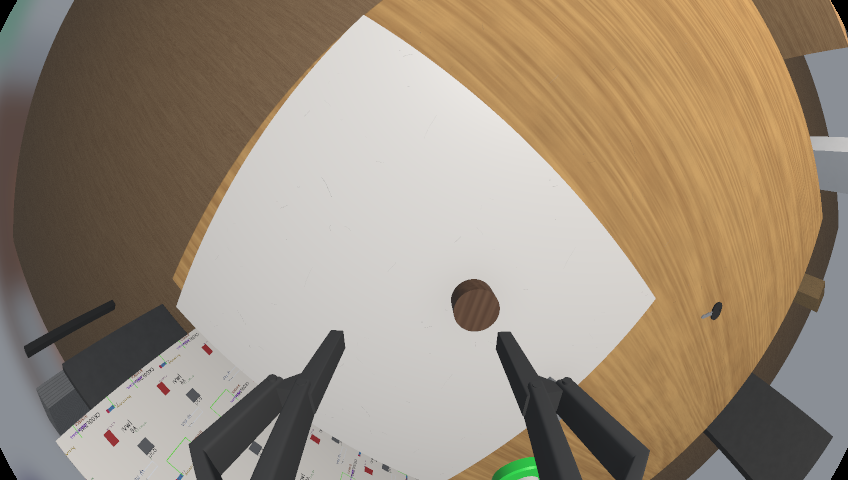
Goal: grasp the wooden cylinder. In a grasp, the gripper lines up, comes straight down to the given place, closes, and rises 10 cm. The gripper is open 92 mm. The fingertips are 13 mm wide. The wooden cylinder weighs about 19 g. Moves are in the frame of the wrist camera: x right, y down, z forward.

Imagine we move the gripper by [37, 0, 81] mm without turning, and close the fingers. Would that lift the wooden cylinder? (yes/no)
yes

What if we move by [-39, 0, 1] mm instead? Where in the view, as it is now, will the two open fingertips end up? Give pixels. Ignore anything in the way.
[287, 334] and [432, 342]

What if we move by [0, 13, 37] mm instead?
[358, 339] and [483, 340]
